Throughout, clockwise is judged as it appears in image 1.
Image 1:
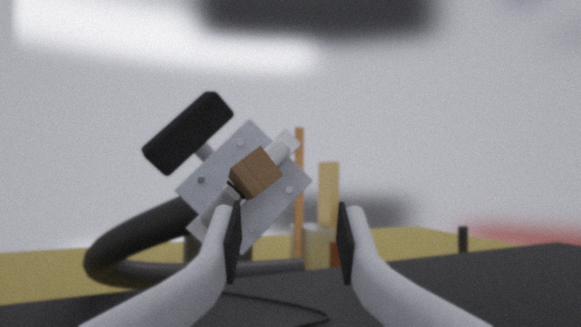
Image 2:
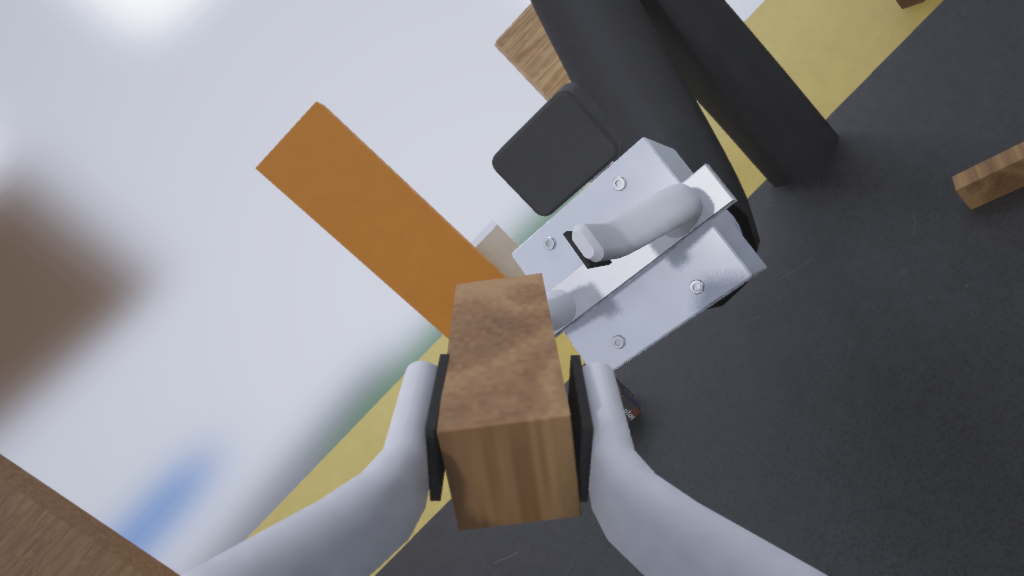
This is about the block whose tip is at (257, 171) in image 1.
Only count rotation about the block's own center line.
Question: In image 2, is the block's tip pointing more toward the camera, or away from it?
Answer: away

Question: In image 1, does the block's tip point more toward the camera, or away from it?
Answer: toward

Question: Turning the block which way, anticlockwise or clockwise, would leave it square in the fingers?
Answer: anticlockwise
